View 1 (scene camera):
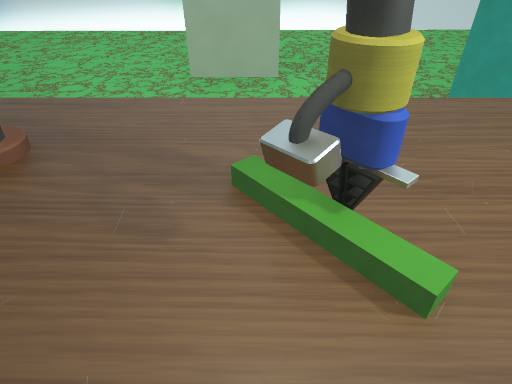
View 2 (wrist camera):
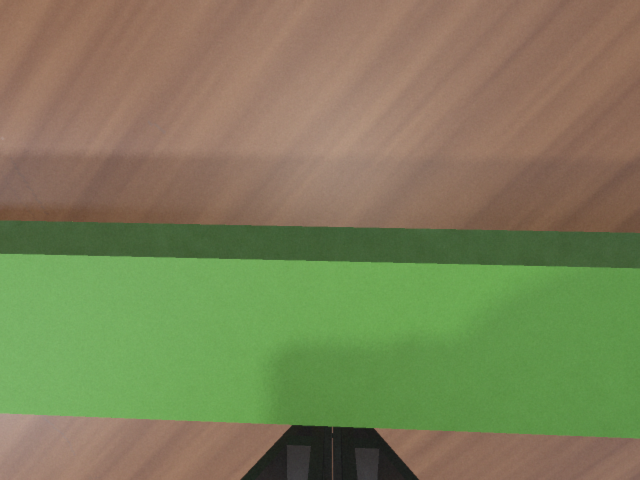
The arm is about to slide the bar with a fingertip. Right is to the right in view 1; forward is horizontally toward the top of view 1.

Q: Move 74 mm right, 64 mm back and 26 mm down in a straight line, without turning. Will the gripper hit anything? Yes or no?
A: Yes
